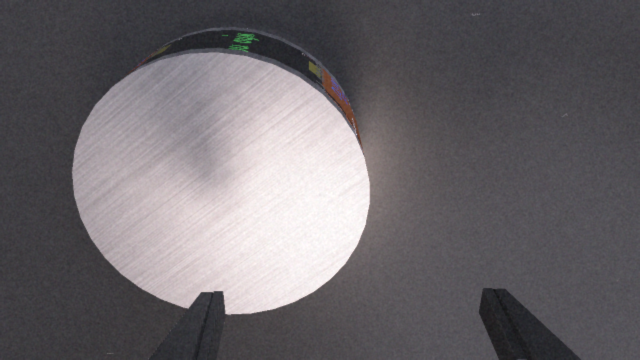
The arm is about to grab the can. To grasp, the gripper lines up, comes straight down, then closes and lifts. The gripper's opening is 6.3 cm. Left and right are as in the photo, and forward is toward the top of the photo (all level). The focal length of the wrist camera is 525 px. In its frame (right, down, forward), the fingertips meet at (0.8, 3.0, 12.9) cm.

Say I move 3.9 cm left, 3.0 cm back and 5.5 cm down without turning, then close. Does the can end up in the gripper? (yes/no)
no

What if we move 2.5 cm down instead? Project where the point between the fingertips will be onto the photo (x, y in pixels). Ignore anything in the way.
(346, 244)

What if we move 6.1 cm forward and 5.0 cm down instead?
(345, 13)
